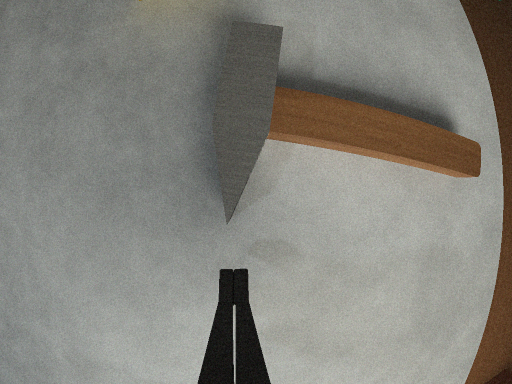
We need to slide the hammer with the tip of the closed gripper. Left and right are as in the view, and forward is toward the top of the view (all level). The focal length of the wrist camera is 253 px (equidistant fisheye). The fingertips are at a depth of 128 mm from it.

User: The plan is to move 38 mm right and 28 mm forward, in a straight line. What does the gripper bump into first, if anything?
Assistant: Nothing

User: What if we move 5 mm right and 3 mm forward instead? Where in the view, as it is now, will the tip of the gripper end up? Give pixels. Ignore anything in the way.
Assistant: (243, 267)

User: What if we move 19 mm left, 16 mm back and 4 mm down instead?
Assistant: (202, 294)

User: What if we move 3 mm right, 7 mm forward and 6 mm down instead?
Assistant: (239, 256)

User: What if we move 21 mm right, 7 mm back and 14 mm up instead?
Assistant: (276, 294)

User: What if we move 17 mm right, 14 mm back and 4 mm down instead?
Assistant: (265, 292)
